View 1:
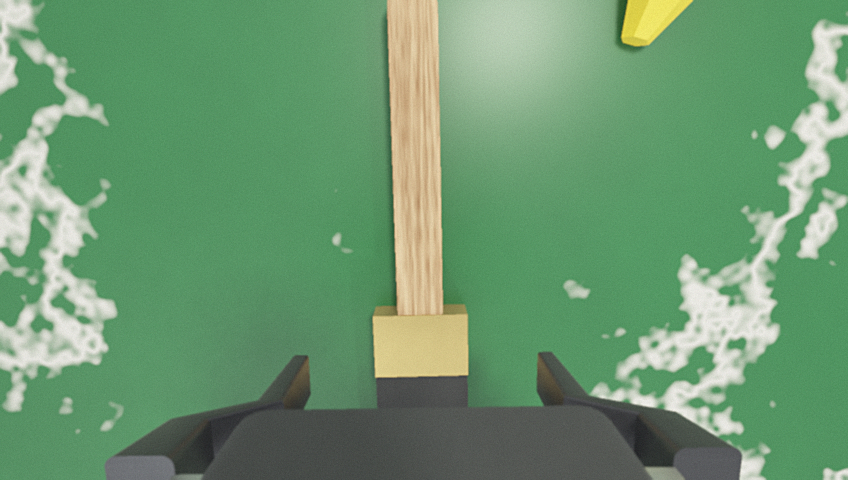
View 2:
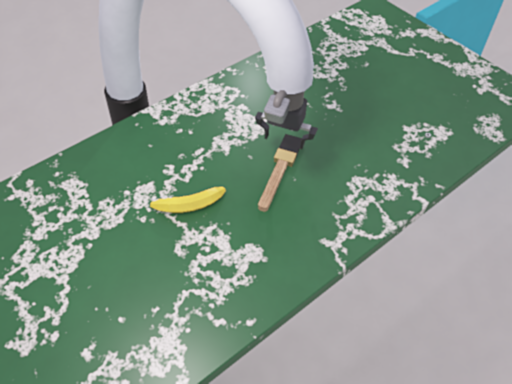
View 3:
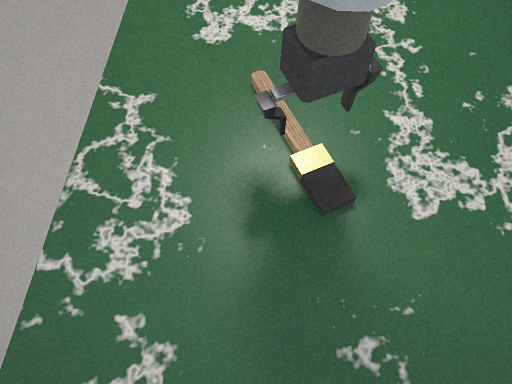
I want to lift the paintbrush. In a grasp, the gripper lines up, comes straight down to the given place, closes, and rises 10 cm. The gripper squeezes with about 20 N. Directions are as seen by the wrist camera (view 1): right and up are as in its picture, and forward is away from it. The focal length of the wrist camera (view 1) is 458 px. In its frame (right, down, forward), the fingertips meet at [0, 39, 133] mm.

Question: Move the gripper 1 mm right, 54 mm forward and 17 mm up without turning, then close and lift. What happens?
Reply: It's held firmly, and lifts cleanly.

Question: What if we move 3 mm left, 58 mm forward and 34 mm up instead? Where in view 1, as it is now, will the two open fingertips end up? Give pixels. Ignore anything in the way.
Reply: [336, 253] and [494, 251]

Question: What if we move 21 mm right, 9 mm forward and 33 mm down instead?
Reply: [384, 474] and [597, 470]

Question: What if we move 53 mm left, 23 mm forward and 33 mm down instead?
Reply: [171, 451] and [364, 448]

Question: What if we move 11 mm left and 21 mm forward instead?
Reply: [293, 357] and [489, 354]
